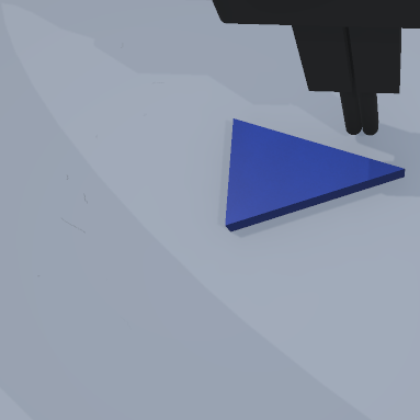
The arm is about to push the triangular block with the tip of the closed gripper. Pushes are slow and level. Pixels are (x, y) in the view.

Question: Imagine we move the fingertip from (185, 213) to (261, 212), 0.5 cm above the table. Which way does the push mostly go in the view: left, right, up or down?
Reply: right

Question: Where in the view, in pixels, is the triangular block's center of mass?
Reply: (289, 174)

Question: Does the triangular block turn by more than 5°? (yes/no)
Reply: yes
